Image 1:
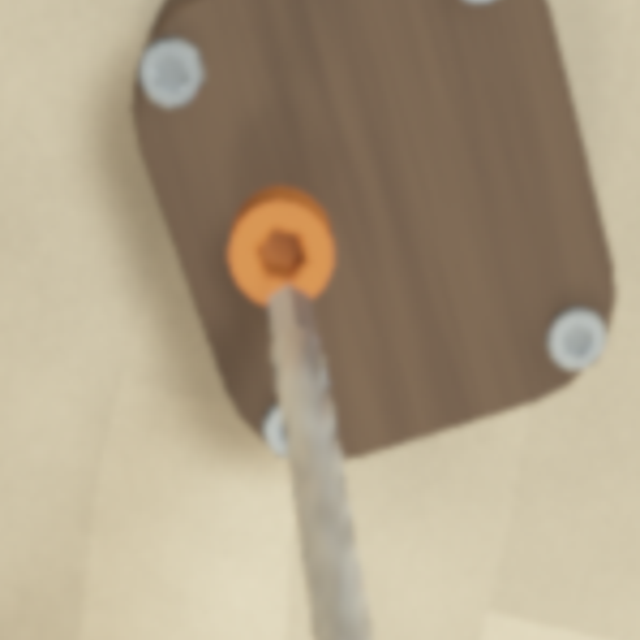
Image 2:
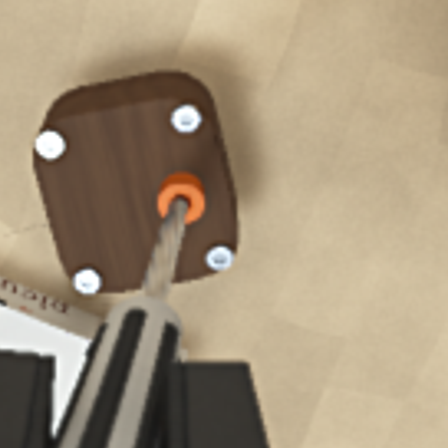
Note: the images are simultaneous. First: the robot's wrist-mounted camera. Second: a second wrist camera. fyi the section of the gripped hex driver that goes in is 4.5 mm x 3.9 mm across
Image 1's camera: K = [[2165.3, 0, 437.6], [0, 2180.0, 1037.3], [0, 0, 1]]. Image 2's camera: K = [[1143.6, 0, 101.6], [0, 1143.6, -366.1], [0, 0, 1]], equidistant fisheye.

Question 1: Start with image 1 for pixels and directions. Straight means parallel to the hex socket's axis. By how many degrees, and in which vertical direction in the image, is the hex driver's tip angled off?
8° up
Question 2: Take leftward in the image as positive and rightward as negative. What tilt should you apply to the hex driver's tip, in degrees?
-4°
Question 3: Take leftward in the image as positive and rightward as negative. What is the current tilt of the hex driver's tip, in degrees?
4°
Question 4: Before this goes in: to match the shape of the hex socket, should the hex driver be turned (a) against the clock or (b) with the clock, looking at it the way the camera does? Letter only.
a
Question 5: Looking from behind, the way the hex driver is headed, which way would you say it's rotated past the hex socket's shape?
Clockwise.
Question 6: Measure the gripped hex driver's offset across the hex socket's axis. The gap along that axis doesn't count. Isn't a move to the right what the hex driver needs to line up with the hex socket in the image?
No
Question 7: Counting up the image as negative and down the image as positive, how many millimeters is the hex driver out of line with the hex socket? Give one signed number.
+2.7 mm
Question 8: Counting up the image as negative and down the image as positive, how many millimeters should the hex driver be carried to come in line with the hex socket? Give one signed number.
-2.7 mm
